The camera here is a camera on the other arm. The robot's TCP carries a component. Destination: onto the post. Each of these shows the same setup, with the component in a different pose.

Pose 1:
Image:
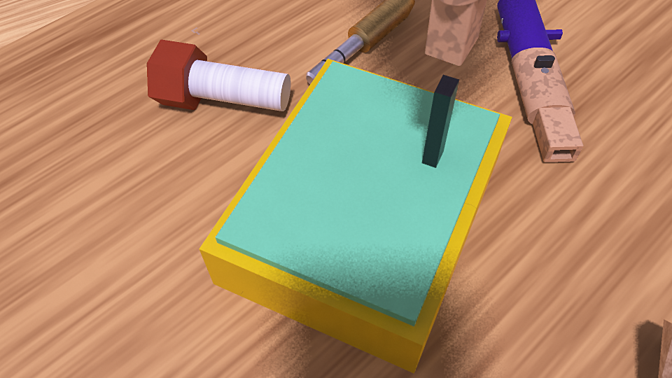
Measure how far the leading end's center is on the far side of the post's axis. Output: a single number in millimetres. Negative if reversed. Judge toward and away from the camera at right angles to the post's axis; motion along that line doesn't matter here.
-4.2

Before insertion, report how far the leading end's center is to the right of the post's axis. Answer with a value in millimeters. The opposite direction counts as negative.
-0.7

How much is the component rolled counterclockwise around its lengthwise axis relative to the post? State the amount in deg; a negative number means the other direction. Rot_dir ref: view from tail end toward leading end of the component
-4
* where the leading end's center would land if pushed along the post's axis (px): (441,96)

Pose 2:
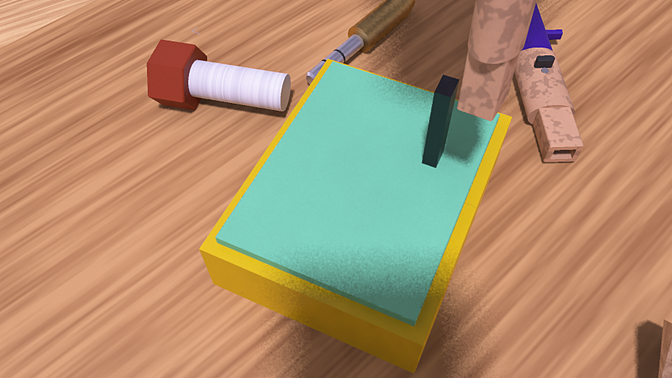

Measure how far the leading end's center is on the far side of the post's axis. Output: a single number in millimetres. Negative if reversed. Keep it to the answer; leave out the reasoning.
-8.3

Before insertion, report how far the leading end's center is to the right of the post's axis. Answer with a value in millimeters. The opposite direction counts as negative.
9.6

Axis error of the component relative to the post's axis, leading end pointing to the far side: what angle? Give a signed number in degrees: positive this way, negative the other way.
-5

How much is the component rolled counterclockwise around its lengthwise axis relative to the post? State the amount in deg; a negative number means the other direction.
-5
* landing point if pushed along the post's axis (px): (478,115)
